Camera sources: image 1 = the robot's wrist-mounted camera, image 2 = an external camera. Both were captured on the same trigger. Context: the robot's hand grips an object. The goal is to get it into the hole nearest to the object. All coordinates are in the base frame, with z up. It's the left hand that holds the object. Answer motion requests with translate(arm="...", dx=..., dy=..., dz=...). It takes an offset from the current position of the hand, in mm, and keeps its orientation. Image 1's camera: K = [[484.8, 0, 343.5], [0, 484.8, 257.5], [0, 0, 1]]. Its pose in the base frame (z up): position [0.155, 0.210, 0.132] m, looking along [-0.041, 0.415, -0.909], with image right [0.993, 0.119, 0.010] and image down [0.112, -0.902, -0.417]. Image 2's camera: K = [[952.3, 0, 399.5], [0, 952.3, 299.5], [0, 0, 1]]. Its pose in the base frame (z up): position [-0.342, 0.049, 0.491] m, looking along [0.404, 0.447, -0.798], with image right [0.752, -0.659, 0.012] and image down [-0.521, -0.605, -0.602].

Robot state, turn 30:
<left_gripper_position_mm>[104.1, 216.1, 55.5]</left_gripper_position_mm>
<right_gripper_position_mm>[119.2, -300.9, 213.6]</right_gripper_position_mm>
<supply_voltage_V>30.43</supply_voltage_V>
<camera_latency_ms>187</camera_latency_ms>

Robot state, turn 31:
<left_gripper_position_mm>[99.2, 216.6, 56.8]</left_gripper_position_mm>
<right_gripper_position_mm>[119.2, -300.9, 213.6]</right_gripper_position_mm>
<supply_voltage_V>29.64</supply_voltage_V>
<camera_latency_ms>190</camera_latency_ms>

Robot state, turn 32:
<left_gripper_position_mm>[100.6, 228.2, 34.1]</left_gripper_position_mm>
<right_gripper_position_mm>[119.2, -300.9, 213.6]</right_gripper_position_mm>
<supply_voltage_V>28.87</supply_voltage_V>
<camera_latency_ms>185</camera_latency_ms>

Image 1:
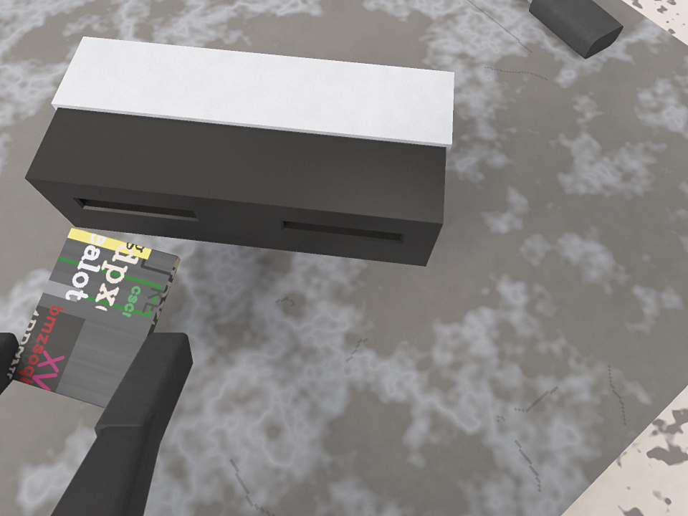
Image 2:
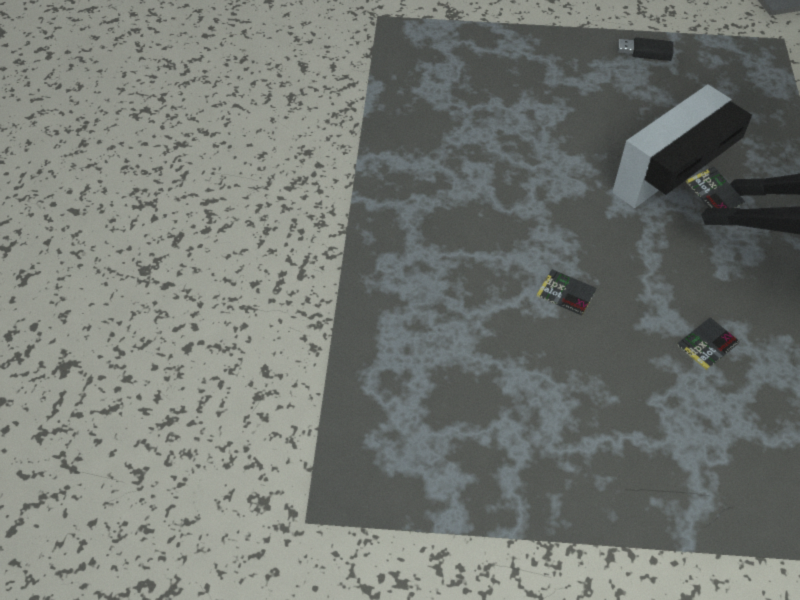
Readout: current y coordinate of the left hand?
228.2 mm

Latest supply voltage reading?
28.87 V

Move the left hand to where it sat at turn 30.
translate(arm="left", dx=3.5, dy=-12.1, dz=21.4)
